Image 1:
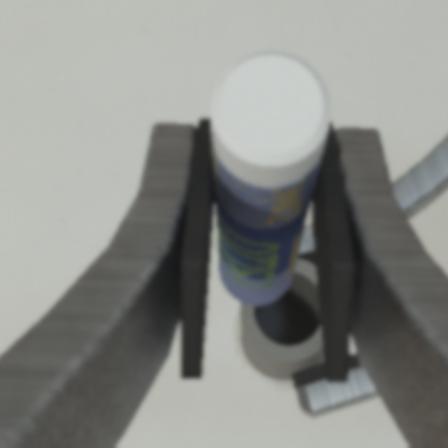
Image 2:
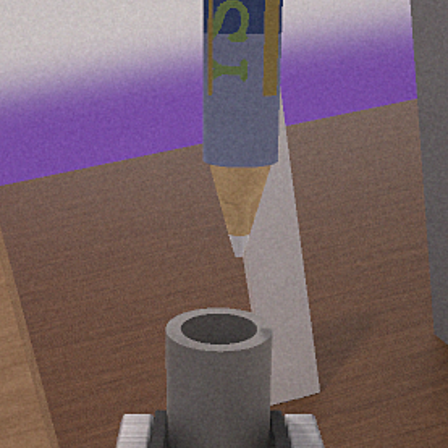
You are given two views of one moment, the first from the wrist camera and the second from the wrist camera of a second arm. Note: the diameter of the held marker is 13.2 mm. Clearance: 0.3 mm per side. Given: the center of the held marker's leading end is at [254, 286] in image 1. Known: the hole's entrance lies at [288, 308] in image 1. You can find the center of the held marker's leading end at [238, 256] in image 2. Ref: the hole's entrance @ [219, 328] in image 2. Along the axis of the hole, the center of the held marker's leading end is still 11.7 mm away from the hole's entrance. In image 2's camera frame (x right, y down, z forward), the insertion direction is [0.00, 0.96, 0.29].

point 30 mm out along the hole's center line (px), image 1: [295, 276]
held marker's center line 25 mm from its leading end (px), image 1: [257, 256]
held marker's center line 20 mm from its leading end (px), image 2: [240, 148]
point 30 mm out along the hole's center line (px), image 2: [220, 164]
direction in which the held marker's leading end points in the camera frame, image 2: [0.00, 0.95, 0.30]
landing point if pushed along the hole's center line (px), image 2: [237, 315]
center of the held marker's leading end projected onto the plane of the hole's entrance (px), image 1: [253, 297]
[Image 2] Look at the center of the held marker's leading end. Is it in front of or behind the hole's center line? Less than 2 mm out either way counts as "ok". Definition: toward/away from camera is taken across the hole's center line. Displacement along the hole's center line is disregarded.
behind
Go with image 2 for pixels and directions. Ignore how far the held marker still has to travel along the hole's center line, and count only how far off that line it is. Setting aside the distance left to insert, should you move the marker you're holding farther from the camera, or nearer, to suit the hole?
Nearer
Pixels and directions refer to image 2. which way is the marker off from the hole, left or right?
right
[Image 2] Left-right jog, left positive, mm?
3.4 mm
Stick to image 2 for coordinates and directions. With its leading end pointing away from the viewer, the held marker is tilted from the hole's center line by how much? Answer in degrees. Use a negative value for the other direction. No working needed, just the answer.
0
